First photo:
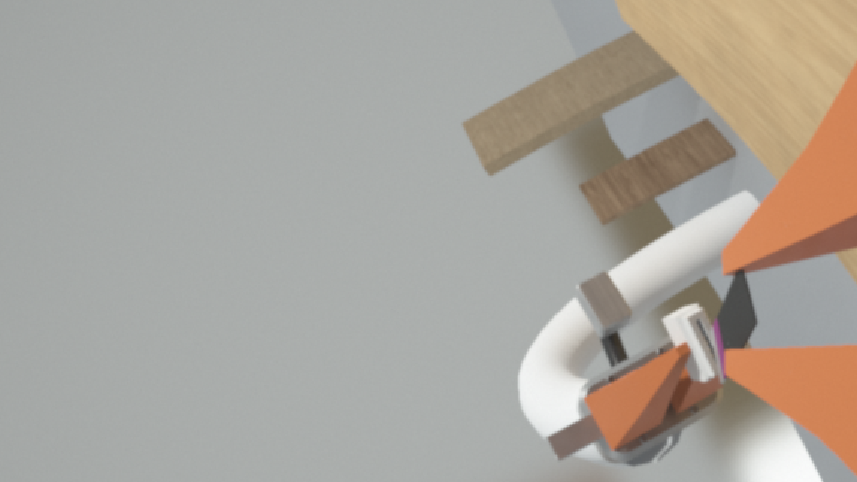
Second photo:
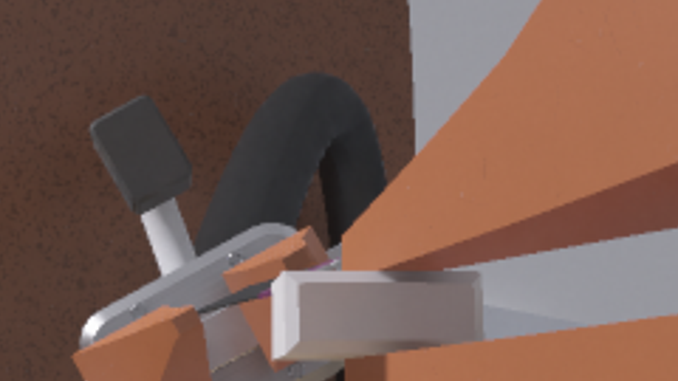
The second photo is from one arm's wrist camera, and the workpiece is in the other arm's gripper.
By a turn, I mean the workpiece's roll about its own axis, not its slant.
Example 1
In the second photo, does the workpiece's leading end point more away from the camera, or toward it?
toward
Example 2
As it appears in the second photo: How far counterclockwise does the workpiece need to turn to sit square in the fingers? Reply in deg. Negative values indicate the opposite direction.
6
